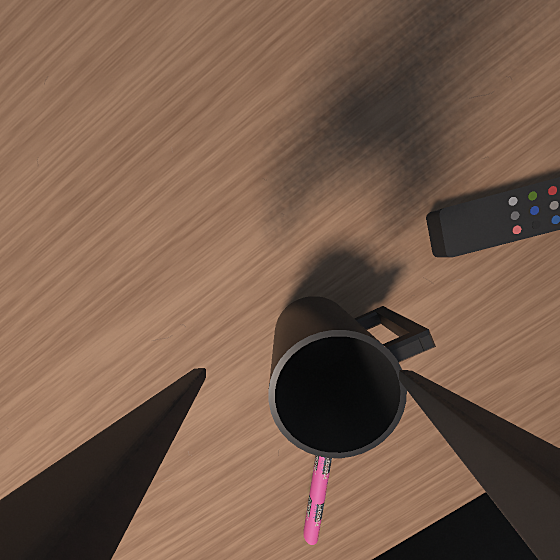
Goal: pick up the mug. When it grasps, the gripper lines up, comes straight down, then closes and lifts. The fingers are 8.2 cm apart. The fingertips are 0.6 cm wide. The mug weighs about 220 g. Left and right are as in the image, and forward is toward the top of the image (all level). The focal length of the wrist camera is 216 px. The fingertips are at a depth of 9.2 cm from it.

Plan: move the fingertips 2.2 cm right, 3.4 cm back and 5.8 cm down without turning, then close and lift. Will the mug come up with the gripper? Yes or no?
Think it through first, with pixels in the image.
Open fingertips: (267, 374) and (383, 375)
Their height above the table: 5.9 cm
Way in: clear.
The fingers overlap it by 3.4 cm from their tips.
Width at the pads: 7.4 cm
Once gripped, the pads press on it head-on.
Weight: about 220 g
Center of mass: (327, 349), 1.2 cm horizontally from the middle of where it's gripped
The pads can hold that.
Answer: Yes

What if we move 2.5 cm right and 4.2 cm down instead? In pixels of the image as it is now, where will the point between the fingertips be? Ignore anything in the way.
(335, 337)

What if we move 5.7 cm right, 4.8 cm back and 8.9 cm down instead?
(358, 369)

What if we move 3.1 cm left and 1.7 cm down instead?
(236, 355)

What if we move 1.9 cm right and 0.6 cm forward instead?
(347, 361)

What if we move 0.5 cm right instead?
(314, 374)

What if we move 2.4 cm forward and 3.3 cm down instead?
(297, 301)
